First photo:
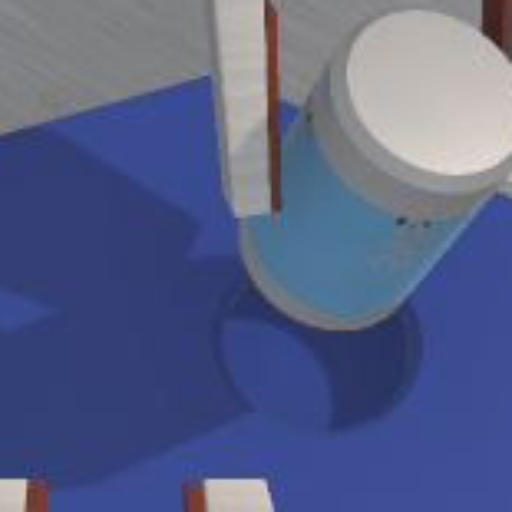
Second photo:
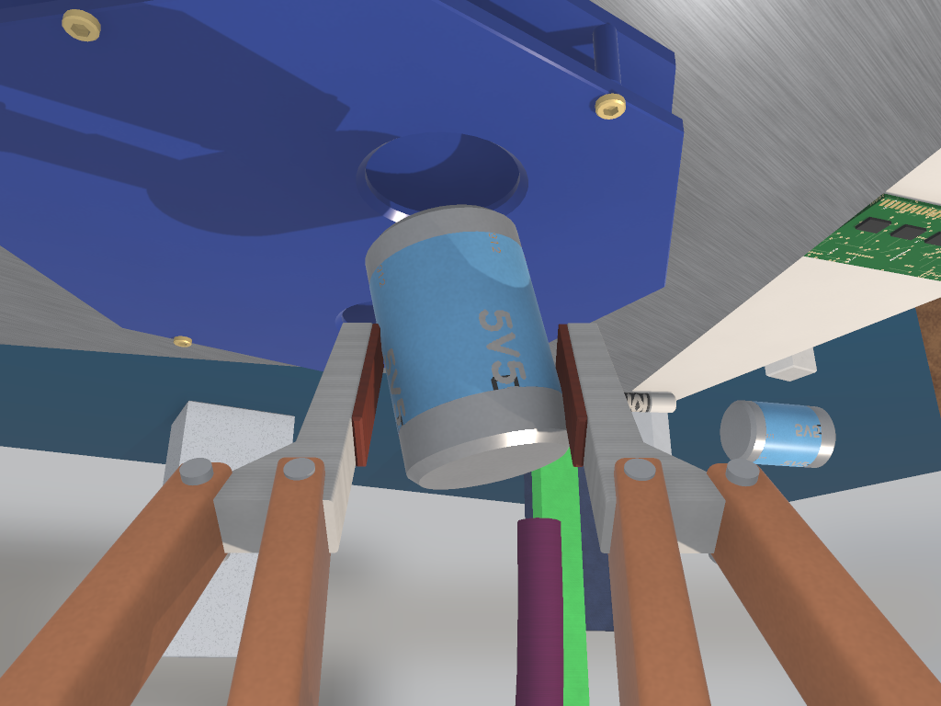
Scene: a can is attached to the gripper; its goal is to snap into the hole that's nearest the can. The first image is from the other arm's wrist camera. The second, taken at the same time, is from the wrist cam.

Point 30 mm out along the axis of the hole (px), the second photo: (440, 302)
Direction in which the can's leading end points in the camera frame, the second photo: [-0.22, -0.91, 0.35]
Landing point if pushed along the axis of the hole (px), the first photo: (309, 302)
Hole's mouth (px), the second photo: (442, 186)
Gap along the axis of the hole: 19.7 mm
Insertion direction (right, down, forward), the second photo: [0.00, -0.93, 0.37]

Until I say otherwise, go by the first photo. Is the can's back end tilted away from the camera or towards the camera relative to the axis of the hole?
Away

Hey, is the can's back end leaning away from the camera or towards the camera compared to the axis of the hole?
Away

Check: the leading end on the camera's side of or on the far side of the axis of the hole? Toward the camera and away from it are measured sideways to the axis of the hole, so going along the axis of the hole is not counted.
Far side

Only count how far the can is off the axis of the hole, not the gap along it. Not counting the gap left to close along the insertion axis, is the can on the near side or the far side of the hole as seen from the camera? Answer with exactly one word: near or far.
far
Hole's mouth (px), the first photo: (317, 339)
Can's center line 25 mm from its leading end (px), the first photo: (375, 179)
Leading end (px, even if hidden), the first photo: (323, 252)
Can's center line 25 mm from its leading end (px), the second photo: (465, 348)

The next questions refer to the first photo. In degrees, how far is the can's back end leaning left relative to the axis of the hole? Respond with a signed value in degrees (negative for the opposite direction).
-12

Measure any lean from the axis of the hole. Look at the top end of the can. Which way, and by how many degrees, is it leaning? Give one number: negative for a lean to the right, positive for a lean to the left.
-12°

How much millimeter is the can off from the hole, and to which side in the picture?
3.3 mm to the left

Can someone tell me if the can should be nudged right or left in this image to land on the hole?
It should be nudged right.
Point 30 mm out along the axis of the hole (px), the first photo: (339, 264)
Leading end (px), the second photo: (440, 243)
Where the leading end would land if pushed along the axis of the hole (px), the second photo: (441, 166)
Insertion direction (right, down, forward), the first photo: [-0.01, 0.32, 0.95]

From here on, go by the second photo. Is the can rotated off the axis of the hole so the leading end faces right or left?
Left

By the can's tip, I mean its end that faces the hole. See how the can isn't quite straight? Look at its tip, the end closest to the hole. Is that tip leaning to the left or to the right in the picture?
Left
